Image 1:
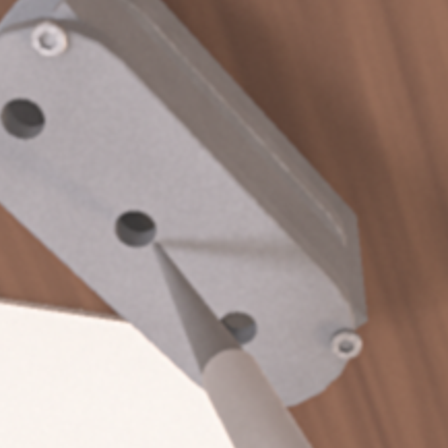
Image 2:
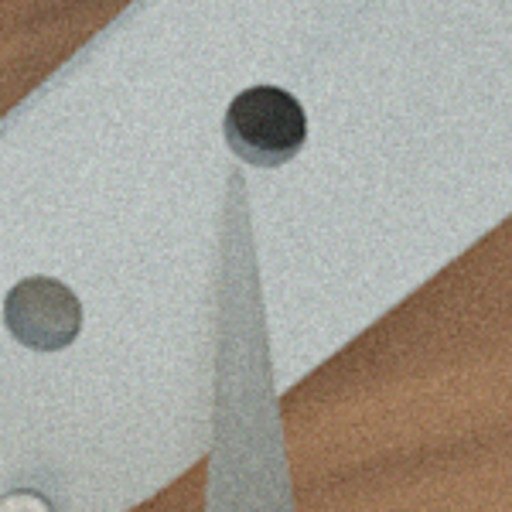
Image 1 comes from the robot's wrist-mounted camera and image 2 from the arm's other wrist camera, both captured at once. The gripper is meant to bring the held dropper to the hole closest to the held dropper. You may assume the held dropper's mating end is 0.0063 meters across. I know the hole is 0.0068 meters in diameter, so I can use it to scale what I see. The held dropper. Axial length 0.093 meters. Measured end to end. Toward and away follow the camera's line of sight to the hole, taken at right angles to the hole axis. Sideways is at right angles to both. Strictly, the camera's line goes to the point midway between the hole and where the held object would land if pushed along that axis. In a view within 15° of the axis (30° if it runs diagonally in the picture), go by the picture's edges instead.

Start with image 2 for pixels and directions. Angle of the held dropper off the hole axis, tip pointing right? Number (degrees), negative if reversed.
-14.1
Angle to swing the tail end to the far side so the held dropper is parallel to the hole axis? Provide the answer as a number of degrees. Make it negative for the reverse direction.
-13.7
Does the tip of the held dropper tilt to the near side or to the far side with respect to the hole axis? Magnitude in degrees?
13.7° to the near side
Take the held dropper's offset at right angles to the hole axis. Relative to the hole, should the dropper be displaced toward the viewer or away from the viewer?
Toward the viewer
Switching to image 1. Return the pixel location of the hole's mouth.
x=135, y=229
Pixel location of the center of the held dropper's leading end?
x=155, y=245
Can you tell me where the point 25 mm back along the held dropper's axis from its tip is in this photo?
x=190, y=306
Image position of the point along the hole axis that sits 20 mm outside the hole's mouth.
x=116, y=293
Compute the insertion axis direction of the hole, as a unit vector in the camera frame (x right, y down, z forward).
[-0.03, -0.44, 0.90]
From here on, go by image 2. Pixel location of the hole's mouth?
x=265, y=126
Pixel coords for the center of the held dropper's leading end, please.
x=235, y=170
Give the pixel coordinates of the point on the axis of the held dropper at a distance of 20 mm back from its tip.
x=242, y=322
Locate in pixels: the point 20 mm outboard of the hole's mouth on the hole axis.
x=235, y=193
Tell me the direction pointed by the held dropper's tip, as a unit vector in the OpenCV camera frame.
[-0.03, -0.64, 0.77]
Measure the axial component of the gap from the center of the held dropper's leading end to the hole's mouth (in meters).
0.0013
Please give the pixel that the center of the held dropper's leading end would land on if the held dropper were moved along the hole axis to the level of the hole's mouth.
x=237, y=166
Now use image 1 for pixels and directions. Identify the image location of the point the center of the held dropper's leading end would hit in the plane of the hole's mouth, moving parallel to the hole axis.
x=156, y=241
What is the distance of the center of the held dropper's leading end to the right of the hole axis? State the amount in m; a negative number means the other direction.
0.0037
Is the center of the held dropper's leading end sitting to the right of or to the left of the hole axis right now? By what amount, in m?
0.0037 m right
